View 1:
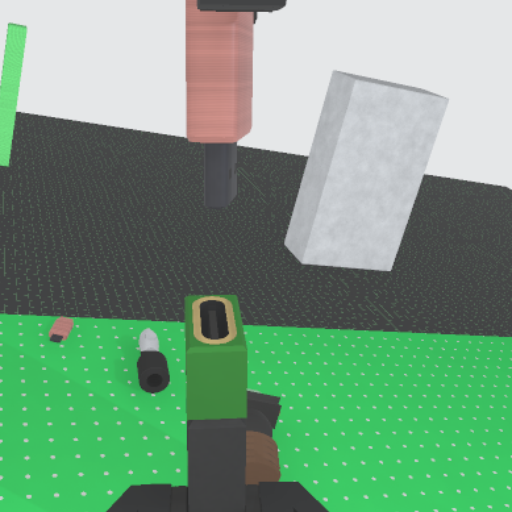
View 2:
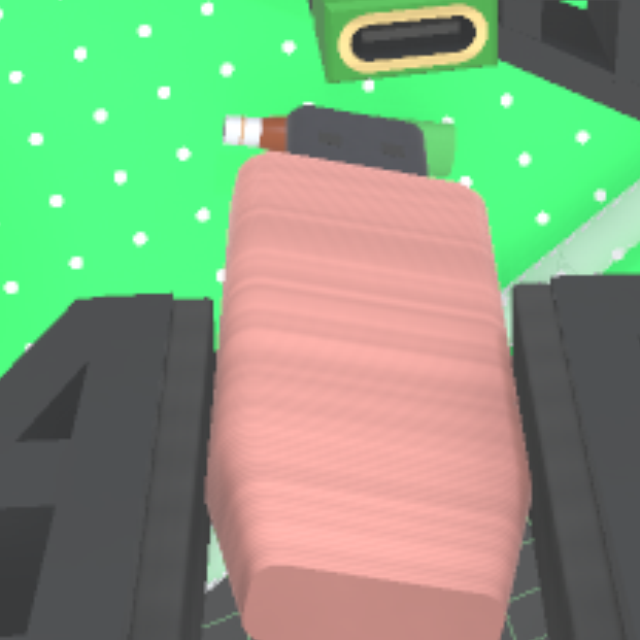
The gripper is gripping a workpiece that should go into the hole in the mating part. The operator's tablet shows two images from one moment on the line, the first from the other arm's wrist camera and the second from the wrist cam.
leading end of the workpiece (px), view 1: [221, 201]
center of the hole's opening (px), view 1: [213, 318]
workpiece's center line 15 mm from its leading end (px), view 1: [221, 58]
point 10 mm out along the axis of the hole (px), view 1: [213, 229]
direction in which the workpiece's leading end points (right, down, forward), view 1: [-0.01, 0.98, 0.20]
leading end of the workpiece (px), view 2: [355, 129]
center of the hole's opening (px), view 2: [413, 38]
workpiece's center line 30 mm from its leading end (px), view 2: [372, 566]
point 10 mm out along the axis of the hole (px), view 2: [443, 125]
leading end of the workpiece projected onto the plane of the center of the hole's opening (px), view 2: [331, 31]
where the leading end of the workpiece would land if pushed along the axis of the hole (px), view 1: [220, 294]
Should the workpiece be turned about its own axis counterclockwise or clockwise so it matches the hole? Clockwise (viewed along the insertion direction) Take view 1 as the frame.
counterclockwise
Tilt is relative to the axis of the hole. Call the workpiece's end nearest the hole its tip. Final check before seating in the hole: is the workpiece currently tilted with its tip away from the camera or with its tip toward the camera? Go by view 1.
It is tilted with its tip 7.0° toward the camera.
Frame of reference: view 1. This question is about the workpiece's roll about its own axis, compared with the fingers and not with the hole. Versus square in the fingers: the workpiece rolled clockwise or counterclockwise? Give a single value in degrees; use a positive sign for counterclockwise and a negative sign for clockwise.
-13.4
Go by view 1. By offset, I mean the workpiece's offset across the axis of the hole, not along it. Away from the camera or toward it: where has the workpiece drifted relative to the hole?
Away from it
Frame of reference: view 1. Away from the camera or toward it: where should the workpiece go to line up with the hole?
Toward it
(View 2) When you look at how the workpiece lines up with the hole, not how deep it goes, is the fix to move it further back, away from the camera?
Yes
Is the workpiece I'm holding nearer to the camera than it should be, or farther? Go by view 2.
It's nearer than it should be.
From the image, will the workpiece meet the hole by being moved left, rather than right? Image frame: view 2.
No
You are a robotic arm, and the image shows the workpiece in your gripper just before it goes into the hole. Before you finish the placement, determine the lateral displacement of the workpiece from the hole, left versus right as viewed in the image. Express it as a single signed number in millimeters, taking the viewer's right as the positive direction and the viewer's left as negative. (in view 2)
-5.1 mm
